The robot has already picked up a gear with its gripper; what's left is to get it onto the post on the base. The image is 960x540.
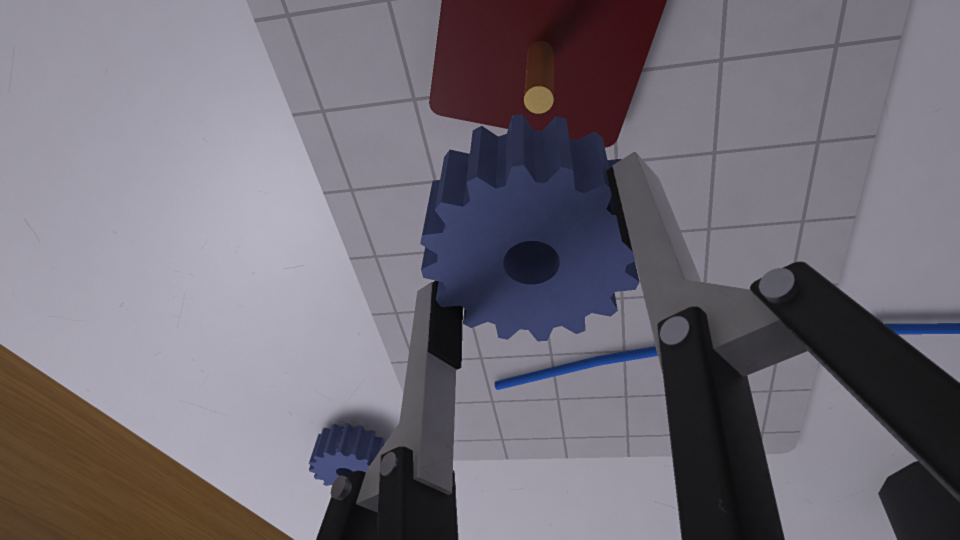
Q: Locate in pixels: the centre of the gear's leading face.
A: (529, 206)

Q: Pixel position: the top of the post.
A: (538, 100)

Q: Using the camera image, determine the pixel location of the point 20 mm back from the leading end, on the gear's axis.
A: (531, 258)

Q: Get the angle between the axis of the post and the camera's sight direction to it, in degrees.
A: 25.8°

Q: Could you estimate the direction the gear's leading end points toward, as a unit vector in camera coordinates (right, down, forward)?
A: [0.04, -0.64, 0.77]

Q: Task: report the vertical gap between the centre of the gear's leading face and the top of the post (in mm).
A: 64 mm

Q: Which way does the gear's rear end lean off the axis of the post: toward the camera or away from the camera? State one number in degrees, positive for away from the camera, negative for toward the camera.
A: -1.2

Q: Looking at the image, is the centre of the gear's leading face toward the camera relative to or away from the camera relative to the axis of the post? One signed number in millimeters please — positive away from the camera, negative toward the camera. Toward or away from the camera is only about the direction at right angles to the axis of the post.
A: -3

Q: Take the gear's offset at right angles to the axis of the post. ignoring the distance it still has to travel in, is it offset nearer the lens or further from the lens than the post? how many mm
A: nearer the lens, 3 mm
